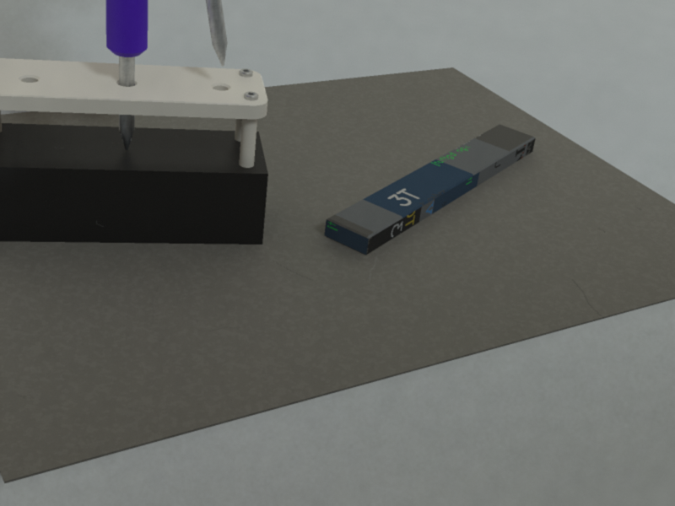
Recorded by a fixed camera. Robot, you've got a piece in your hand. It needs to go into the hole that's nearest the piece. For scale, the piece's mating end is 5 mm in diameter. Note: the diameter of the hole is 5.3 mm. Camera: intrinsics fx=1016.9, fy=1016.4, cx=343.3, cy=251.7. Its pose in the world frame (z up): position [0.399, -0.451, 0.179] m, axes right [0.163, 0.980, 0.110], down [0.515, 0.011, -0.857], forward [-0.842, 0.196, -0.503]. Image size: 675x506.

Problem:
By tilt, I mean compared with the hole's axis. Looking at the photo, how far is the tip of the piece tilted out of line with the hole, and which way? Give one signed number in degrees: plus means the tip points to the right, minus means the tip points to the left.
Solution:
11°
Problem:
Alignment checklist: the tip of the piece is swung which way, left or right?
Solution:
right
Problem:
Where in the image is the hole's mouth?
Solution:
[220, 86]
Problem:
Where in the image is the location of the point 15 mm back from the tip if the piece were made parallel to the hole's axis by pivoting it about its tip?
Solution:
[225, 21]
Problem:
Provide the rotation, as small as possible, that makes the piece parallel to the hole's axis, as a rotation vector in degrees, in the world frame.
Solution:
[-11, 3, 0]
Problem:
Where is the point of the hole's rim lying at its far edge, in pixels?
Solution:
[220, 83]
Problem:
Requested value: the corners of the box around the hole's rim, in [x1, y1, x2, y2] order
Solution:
[212, 83, 228, 89]
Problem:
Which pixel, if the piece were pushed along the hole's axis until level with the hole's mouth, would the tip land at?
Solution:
[221, 87]
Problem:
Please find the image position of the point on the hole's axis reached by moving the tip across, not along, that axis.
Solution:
[221, 64]
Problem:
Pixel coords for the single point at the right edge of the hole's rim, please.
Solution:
[228, 87]
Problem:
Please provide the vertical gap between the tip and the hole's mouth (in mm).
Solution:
8 mm
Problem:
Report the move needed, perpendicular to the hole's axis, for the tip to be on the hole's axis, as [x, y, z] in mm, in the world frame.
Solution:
[-0.7, -0.3, 0.0]
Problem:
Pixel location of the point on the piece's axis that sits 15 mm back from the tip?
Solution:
[216, 20]
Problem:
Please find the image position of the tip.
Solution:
[222, 65]
